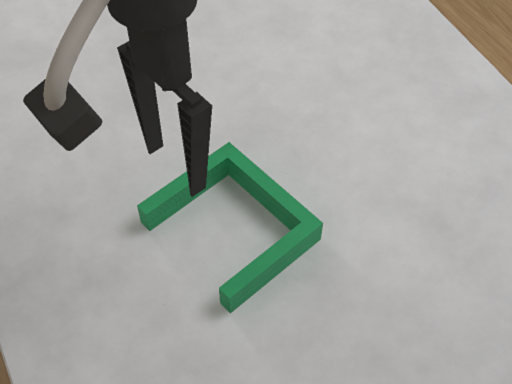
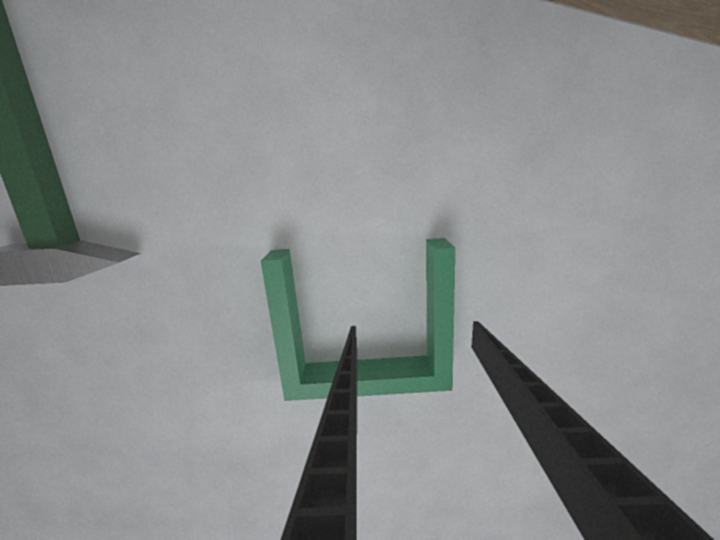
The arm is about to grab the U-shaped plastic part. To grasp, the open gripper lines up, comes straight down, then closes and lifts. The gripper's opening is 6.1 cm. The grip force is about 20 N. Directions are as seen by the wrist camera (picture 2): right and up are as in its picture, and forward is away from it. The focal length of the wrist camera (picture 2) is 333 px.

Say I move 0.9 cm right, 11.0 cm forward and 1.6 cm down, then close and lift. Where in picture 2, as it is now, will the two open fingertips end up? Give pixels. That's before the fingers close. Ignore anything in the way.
(368, 330) and (439, 328)

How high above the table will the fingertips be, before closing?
0.9 cm

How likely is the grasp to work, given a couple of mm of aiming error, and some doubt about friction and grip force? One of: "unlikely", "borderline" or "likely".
unlikely
